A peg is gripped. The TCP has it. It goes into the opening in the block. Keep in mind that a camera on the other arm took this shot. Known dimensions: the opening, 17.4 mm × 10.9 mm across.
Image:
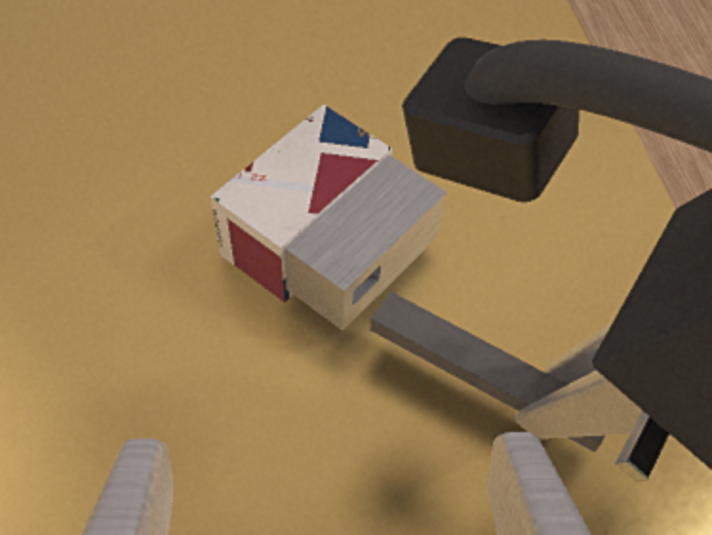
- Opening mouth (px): x=366, y=285
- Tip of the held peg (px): x=380, y=310
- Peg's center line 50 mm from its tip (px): x=490, y=370
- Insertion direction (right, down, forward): [-0.77, -0.58, 0.28]
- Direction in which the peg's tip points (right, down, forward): [-0.85, -0.48, 0.22]
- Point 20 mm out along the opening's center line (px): x=405, y=313
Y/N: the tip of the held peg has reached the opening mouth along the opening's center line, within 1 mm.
No
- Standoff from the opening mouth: 1.01 cm
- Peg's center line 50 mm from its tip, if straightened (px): x=480, y=383
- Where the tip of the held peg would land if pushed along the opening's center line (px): x=360, y=296
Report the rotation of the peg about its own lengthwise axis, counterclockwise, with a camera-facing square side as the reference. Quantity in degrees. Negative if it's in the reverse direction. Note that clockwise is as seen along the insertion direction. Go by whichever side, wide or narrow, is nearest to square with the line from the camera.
-29
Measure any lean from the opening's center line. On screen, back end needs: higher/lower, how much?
Lower, 7°
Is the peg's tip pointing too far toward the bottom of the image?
Yes
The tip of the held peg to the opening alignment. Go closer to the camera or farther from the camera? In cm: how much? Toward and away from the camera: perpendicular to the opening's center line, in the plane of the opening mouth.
Can't tell exactly from this view: somewhere between 0.50 cm closer and 0.50 cm farther. I'd look again from closer, or from another side.
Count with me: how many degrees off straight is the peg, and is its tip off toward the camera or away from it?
4 degrees, toward the camera.
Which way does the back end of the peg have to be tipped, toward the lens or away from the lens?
Toward the lens
